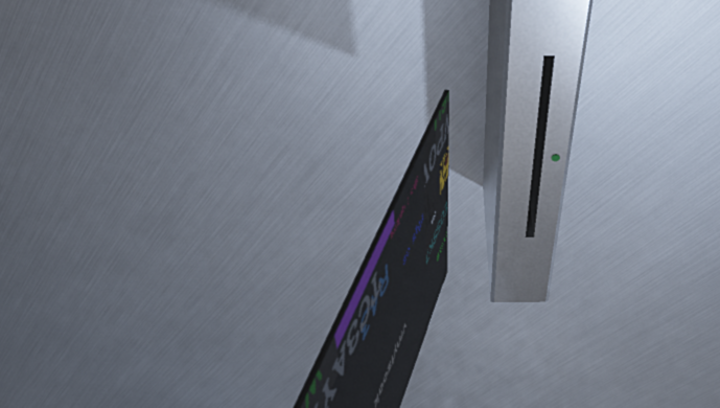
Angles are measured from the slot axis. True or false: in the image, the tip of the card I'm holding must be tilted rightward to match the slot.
False
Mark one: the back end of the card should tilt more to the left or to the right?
right
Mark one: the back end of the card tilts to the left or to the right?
left
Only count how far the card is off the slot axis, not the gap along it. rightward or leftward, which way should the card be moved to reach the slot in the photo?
rightward
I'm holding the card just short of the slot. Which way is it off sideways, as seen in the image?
Left.
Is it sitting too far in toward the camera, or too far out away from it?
Too far in toward the camera
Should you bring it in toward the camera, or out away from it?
Out away from it
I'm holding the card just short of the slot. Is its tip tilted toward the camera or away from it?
Away from the camera.
